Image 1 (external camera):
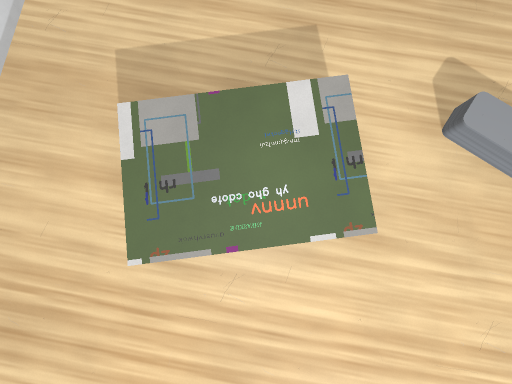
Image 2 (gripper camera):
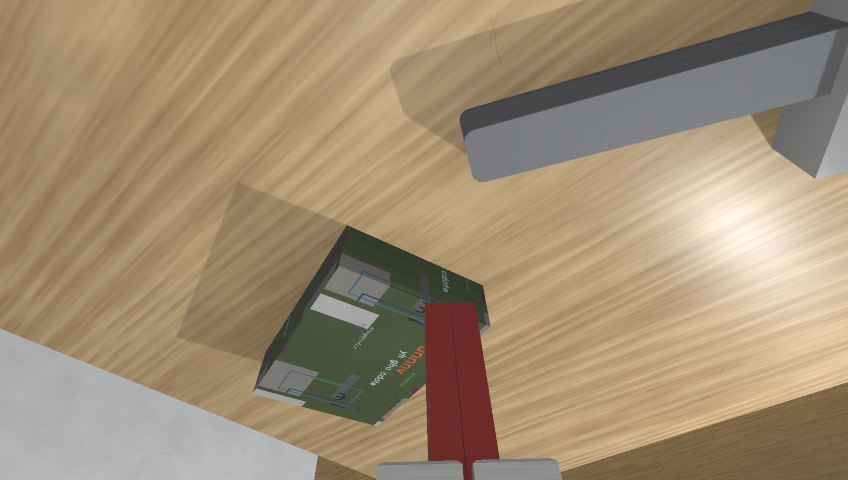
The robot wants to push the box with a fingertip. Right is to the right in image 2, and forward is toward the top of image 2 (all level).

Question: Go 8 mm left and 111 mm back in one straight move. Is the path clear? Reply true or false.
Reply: true
